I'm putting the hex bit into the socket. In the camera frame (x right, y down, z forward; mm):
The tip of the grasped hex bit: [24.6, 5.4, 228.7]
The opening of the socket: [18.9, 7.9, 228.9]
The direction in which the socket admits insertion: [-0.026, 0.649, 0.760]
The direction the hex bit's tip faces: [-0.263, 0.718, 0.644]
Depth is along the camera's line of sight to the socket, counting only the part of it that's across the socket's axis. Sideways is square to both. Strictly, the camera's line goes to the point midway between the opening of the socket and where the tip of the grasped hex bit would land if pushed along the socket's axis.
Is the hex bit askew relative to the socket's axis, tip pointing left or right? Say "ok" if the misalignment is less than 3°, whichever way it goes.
Left
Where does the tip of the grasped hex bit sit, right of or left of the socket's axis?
Right
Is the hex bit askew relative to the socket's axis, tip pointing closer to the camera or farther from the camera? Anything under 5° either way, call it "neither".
Closer
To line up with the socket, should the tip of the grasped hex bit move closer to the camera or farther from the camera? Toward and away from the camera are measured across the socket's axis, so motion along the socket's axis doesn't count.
Closer
